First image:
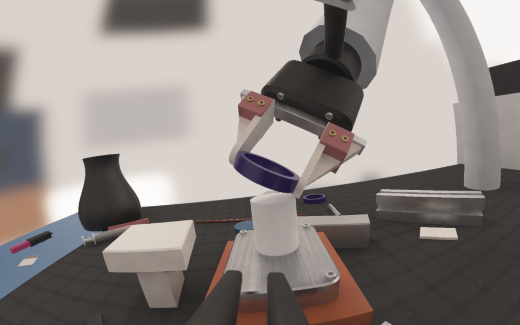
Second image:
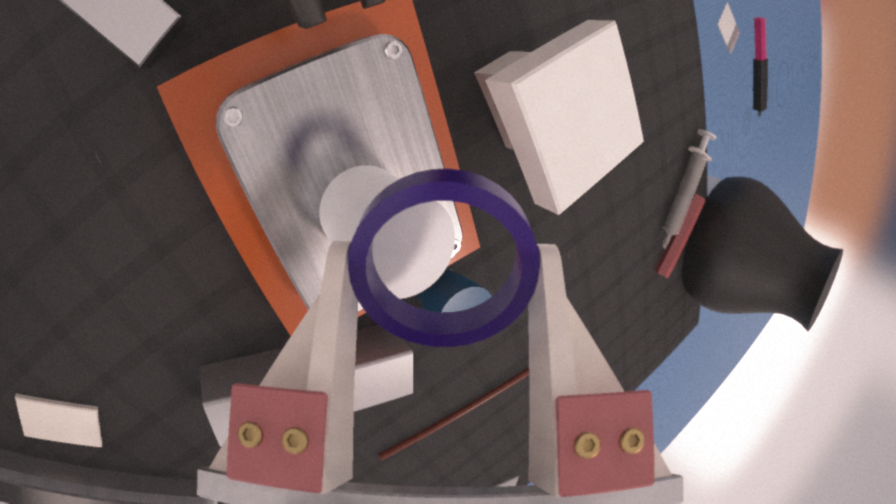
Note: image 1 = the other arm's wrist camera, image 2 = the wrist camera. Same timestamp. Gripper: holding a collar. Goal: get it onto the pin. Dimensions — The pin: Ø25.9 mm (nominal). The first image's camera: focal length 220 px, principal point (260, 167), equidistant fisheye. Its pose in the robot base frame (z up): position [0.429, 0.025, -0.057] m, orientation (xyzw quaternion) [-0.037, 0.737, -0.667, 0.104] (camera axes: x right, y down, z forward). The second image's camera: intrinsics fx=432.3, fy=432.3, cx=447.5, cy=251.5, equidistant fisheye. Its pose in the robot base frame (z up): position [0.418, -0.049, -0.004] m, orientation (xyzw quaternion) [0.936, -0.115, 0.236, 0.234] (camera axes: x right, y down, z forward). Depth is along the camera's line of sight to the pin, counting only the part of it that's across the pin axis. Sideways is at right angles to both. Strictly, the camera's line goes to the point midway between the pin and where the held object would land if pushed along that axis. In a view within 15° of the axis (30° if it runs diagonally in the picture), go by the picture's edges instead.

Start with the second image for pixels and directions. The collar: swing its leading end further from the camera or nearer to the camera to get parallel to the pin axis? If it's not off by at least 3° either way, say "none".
Nearer

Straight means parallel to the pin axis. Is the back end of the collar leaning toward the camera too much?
Yes

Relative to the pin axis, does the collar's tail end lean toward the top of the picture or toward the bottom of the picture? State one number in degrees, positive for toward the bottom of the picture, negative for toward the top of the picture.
23

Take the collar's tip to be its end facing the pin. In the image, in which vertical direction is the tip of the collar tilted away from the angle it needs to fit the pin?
Up

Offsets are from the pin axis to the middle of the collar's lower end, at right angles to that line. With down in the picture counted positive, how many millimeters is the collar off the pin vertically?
-4 mm

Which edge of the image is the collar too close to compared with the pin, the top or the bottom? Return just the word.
top
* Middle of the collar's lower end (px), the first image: (264, 177)
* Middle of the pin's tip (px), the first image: (272, 197)
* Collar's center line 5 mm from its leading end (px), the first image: (267, 169)
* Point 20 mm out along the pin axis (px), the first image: (269, 163)
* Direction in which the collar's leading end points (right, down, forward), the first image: [-0.39, 0.90, 0.19]
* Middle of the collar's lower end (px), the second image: (444, 254)
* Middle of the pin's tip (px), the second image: (406, 249)
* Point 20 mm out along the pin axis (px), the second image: (450, 288)
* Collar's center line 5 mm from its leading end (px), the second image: (443, 266)
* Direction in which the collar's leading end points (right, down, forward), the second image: [0.00, -0.48, 0.88]
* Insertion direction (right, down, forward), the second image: [-0.49, -0.38, 0.78]
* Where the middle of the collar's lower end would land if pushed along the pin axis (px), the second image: (417, 232)
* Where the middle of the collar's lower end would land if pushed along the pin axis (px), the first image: (266, 199)

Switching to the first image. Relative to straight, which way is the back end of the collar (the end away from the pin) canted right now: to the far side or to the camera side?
Camera side

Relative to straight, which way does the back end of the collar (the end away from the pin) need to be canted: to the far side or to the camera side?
Far side
